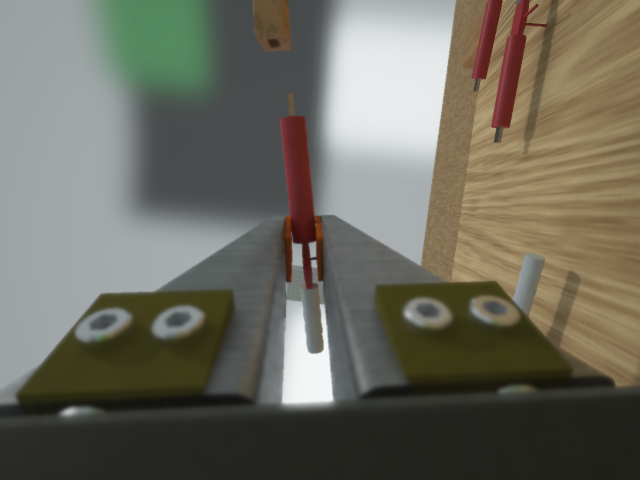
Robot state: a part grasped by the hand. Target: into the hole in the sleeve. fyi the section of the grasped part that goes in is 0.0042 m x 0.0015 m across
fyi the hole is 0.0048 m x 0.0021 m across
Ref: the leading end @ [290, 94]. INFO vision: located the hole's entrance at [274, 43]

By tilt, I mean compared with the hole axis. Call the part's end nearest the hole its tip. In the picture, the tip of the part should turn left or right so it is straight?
right
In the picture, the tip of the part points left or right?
left
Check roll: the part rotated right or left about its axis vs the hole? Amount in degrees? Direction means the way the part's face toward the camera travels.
Can't tell exactly from this view: probably between 1° left and 28° right. I'd look again from closer, or from another side.
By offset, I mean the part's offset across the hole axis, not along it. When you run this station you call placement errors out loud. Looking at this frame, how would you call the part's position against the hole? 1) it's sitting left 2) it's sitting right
2
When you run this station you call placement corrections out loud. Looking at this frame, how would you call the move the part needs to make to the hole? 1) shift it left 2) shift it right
1
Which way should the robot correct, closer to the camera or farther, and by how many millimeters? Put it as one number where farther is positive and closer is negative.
-28.6 mm
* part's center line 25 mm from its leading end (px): [299, 188]
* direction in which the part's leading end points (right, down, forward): [-0.09, -0.98, -0.15]
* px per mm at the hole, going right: 5.3
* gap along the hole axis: 2.9 mm
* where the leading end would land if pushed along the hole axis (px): [289, 83]
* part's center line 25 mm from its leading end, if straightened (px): [295, 188]
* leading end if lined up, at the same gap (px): [274, 59]
